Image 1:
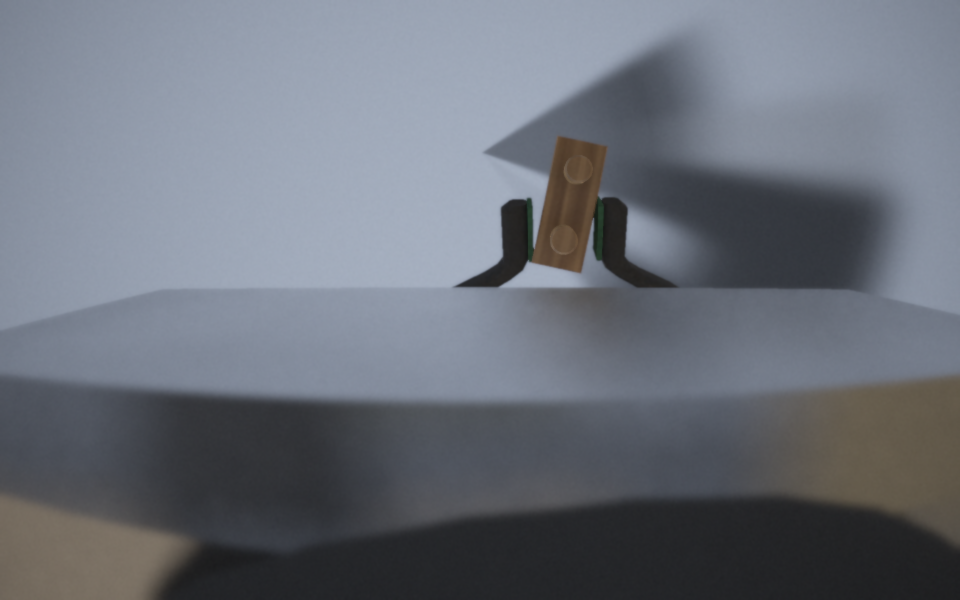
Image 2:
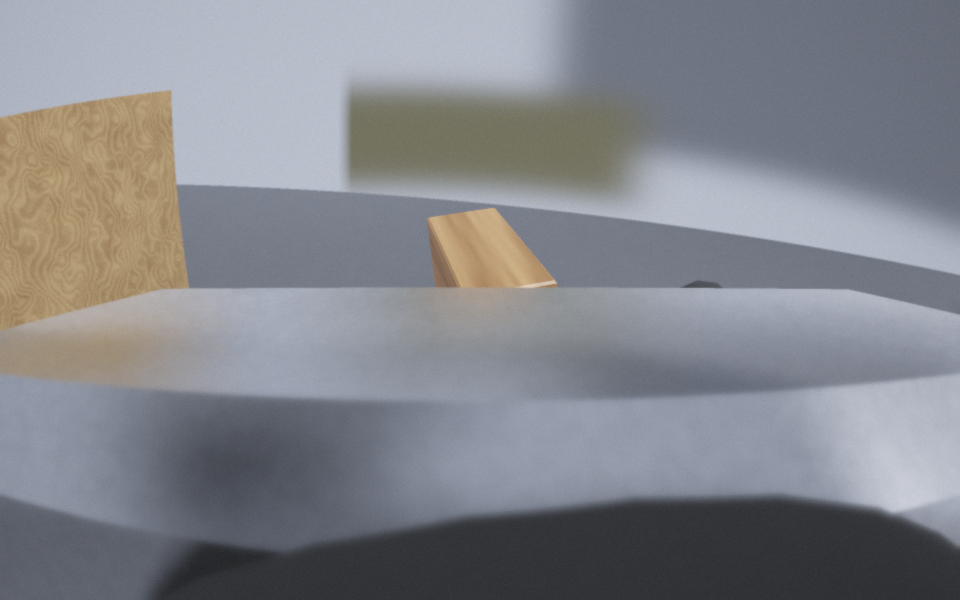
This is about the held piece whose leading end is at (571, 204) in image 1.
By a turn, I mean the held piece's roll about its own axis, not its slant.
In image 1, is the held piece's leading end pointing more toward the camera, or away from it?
toward

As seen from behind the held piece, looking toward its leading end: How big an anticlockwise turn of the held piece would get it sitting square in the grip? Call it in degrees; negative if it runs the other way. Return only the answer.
-13

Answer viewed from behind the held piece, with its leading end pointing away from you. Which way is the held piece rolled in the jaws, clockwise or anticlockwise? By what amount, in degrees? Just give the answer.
13° anticlockwise

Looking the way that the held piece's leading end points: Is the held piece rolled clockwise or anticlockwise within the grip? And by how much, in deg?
13° anticlockwise
